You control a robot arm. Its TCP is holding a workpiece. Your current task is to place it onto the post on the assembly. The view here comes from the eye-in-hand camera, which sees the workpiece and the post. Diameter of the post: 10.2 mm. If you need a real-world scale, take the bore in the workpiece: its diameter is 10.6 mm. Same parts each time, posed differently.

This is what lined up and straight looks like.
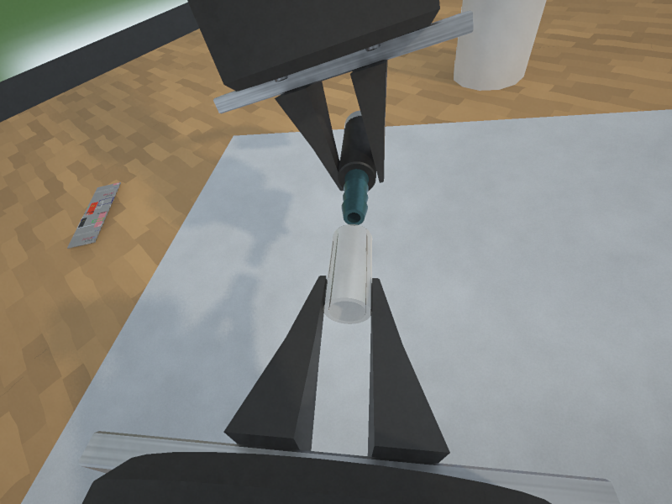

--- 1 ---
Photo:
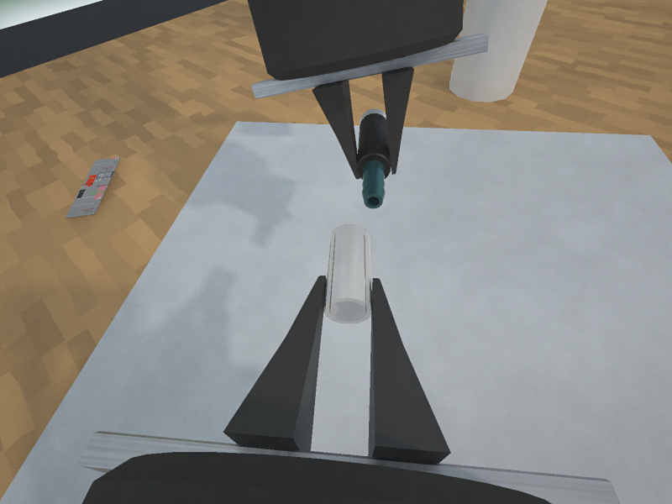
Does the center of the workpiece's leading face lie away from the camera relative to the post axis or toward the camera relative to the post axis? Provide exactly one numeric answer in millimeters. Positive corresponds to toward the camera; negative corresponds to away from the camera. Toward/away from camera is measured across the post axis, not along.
7
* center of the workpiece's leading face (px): (349, 238)

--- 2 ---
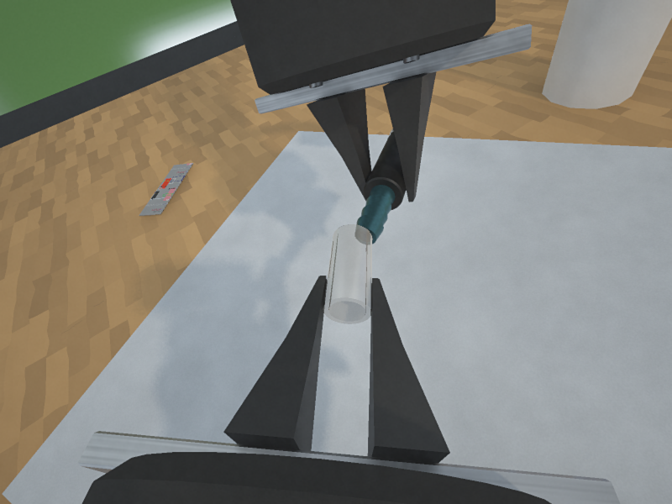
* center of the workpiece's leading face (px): (352, 238)

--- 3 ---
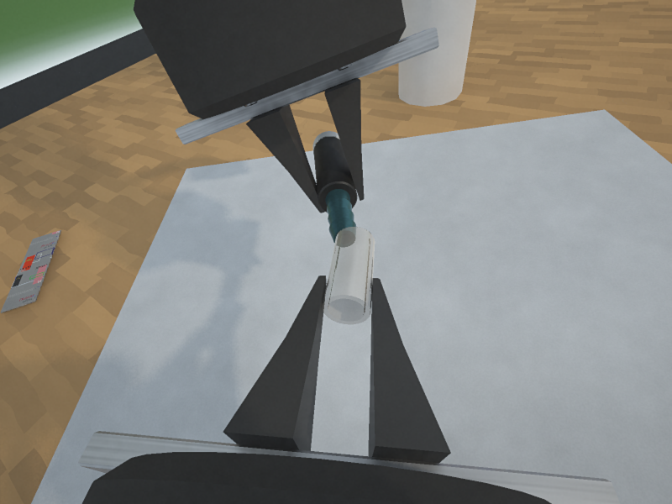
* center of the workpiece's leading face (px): (355, 241)
